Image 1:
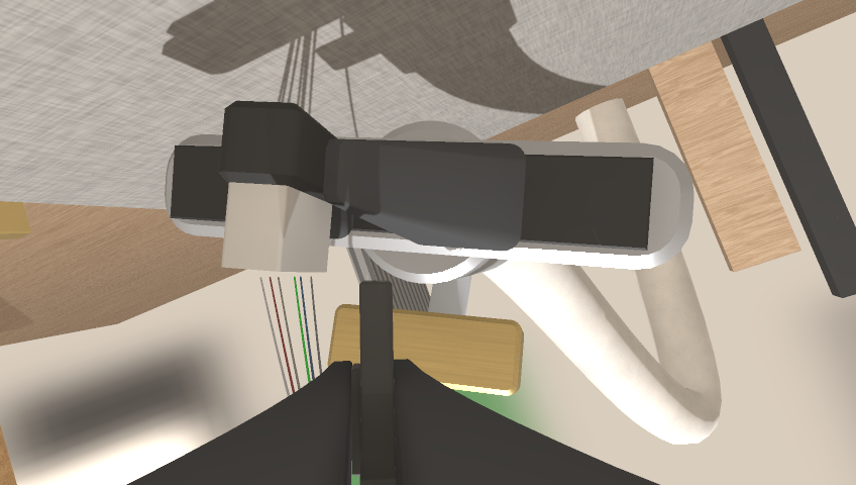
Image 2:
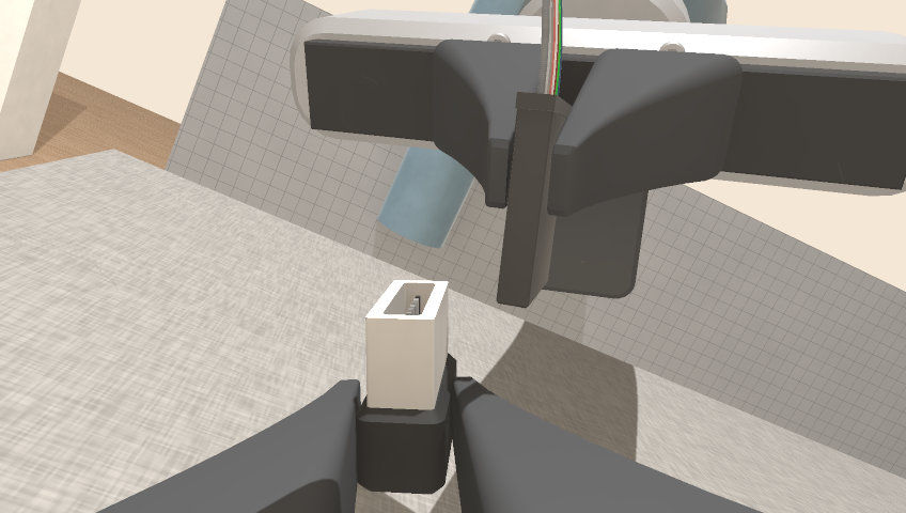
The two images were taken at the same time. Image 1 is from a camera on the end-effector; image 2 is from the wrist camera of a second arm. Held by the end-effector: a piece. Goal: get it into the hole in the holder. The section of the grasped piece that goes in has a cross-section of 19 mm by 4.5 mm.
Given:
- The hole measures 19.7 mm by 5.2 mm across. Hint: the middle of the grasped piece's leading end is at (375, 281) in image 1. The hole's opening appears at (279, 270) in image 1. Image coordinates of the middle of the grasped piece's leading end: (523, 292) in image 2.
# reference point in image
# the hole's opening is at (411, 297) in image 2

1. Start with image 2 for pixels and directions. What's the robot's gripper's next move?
Tilt the piece's rear end 5.4° left, pivoting on its leading end. Turn it 12.4° counterclockwise, as seen from its rear end. Shift the piece 16.5 mm left and 2.5 mm closer to the camera. Then push it straight in.
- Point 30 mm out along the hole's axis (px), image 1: (263, 459)
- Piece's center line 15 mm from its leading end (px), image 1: (376, 381)
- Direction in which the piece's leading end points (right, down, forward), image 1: [-0.02, -1.00, 0.06]
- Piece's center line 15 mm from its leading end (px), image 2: (536, 191)
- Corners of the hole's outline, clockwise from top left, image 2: (404, 282), (436, 283), (421, 315), (381, 314)
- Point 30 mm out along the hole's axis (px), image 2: (411, 86)
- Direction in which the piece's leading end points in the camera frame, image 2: [-0.10, 0.98, 0.18]
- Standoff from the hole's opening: 0.5 mm
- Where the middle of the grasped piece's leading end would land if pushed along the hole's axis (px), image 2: (523, 295)
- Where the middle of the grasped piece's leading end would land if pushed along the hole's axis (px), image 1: (375, 278)
